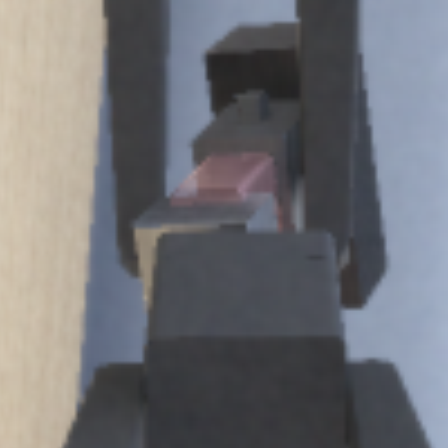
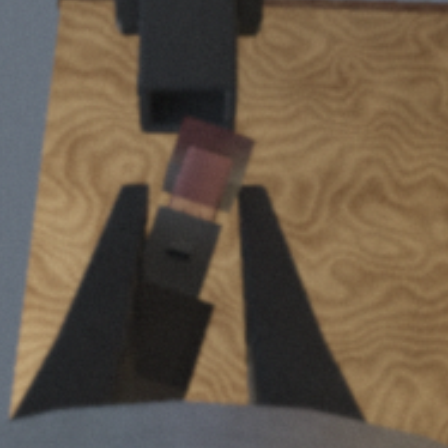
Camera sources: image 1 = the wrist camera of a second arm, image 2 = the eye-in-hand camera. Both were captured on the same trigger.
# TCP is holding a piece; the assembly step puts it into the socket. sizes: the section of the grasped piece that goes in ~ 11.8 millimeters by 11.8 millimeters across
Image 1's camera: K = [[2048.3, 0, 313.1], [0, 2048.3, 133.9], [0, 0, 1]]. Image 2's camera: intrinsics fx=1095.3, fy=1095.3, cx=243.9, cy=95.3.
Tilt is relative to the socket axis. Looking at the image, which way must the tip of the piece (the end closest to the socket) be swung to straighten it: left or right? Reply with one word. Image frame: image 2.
left
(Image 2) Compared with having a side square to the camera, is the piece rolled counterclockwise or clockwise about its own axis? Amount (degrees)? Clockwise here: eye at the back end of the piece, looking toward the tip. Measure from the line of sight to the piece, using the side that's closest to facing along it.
0.0°
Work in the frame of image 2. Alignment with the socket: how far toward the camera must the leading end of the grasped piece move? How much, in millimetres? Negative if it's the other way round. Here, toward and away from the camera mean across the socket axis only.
-0.6
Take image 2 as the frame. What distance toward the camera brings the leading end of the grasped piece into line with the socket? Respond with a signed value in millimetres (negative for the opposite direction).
-0.6
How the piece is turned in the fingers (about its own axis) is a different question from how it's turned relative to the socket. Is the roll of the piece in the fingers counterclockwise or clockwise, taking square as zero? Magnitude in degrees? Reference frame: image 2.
Clockwise, 7.4°
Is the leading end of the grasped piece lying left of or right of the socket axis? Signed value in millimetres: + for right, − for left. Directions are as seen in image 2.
+4.6
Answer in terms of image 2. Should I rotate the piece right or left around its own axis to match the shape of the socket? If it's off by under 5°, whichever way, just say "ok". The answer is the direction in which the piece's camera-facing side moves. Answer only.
Left
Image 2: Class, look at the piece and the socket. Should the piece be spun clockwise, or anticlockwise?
anticlockwise
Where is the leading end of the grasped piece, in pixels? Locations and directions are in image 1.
[197, 281]
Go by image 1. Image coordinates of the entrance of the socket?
[245, 313]
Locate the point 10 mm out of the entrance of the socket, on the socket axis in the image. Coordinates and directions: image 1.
[245, 273]
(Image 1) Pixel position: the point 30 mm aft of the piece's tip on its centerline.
[282, 184]
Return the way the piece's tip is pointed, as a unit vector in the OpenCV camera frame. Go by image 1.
[-0.25, 0.29, -0.92]
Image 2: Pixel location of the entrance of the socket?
[187, 110]
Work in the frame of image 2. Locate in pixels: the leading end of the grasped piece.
[215, 142]
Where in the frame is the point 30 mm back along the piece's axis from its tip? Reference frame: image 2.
[157, 314]
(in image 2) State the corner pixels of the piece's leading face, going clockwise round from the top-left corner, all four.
[186, 116], [254, 139], [242, 167], [178, 146]
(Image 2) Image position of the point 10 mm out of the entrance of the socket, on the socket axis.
[186, 164]
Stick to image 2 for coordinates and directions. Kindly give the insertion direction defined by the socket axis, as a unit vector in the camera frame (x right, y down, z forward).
[-0.01, -0.86, 0.51]
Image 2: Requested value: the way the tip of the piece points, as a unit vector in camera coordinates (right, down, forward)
[0.27, -0.83, 0.49]
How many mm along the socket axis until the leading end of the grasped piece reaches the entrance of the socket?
6.3 mm
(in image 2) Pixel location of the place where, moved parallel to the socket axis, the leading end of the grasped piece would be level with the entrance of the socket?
[215, 108]
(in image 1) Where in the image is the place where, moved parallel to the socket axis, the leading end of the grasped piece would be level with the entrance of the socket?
[196, 307]
